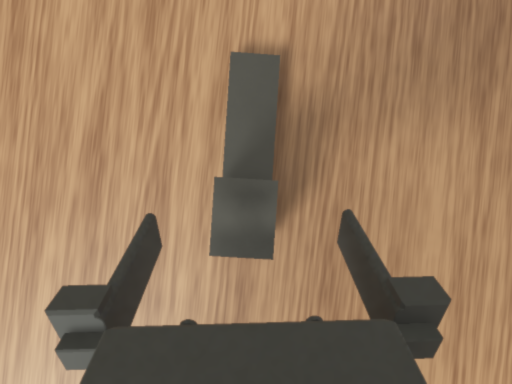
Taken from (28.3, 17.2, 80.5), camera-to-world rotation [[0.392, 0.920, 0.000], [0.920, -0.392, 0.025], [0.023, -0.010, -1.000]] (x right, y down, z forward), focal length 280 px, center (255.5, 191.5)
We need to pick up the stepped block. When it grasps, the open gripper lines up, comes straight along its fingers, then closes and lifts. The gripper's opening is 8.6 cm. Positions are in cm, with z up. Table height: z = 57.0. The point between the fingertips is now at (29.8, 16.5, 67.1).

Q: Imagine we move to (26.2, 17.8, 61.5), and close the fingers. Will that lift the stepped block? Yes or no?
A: Yes

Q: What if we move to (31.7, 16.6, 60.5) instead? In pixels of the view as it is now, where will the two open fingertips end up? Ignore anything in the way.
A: (200, 243) and (321, 240)

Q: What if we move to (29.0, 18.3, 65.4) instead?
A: (194, 200) and (352, 197)

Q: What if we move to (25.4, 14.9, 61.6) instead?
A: (137, 169) and (265, 167)

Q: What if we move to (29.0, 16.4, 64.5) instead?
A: (165, 213) and (316, 210)
